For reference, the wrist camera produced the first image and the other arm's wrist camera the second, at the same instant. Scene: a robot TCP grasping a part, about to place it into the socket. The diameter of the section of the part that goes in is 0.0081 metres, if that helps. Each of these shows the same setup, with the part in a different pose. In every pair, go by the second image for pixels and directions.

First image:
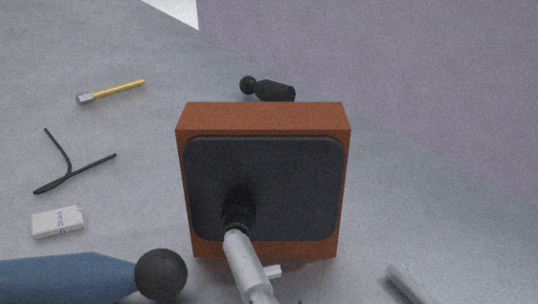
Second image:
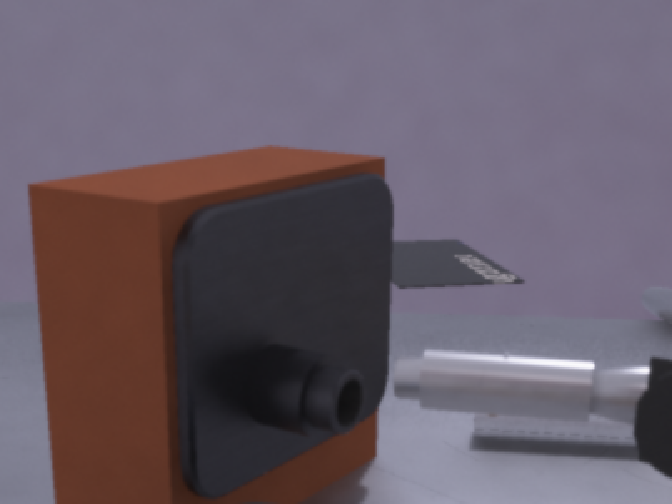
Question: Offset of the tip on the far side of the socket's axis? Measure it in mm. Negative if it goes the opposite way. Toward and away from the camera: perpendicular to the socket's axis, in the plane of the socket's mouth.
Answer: -3.1
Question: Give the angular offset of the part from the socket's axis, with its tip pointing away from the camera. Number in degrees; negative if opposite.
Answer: -17
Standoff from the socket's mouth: 10.9 mm

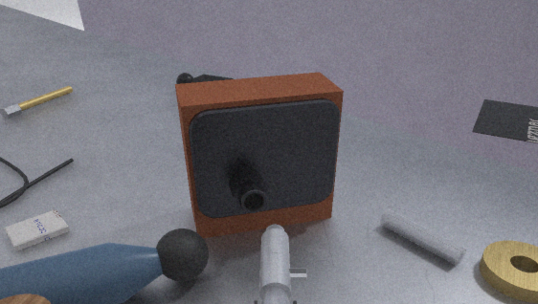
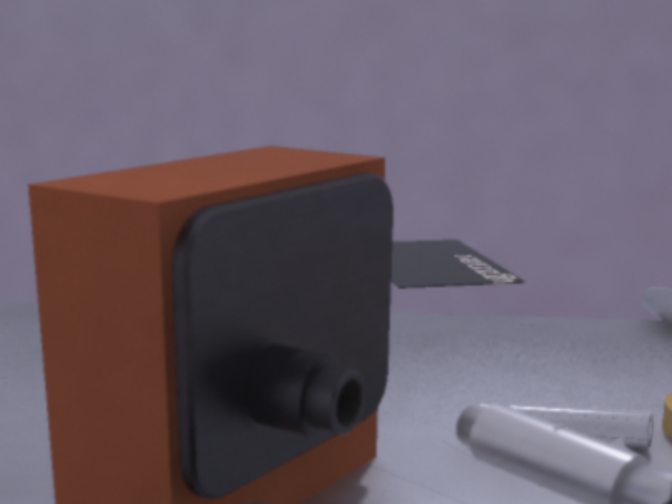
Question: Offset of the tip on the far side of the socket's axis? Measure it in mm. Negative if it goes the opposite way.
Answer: 3.1
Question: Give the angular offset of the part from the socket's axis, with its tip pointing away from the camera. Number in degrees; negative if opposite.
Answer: 14
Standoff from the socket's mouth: 24.8 mm
